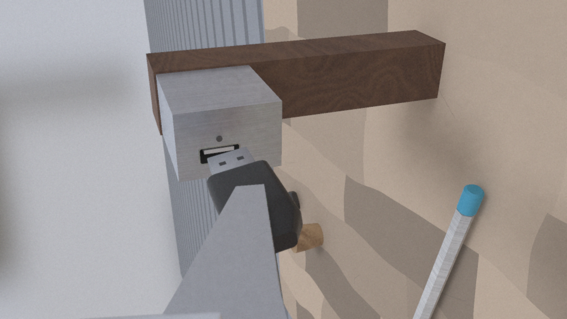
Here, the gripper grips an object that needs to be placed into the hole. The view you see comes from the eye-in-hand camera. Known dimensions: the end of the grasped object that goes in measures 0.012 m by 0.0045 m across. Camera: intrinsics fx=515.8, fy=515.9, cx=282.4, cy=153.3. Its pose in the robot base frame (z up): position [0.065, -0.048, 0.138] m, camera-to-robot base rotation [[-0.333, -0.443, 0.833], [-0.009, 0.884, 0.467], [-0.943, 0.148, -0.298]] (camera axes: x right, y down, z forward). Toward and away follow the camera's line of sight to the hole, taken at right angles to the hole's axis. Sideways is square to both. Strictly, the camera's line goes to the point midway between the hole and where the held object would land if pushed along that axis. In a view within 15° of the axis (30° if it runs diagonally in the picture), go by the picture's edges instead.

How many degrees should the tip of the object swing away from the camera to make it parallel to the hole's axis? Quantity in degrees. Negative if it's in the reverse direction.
0

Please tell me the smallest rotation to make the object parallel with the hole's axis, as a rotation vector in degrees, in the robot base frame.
[0, 0, 0]

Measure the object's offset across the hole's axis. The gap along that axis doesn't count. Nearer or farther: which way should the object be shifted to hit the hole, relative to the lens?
Farther

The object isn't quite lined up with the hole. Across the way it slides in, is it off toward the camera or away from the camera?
toward

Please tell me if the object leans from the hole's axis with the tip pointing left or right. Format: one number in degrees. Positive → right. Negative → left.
0

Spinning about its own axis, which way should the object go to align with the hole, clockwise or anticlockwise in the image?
It should go clockwise.

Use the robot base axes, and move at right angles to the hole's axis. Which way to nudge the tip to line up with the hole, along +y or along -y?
+y

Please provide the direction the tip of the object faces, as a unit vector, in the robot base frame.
[1.00, 0.00, 0.00]

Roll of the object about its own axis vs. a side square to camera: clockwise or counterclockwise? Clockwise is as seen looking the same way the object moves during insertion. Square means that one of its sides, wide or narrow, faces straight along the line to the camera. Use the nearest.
Clockwise

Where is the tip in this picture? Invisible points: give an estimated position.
x=228, y=158

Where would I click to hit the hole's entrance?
x=219, y=153

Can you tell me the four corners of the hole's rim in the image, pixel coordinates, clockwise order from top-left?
x=199, y=149, x=239, y=143, x=239, y=158, x=200, y=164

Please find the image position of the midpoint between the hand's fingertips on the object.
x=256, y=215

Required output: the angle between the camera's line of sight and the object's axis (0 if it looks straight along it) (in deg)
31 deg

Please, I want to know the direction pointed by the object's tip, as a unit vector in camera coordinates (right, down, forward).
[-0.33, -0.44, 0.83]

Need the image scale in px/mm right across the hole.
3.2

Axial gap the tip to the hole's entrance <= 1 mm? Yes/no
No

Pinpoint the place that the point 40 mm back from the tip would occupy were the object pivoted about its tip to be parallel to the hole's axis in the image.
x=270, y=237
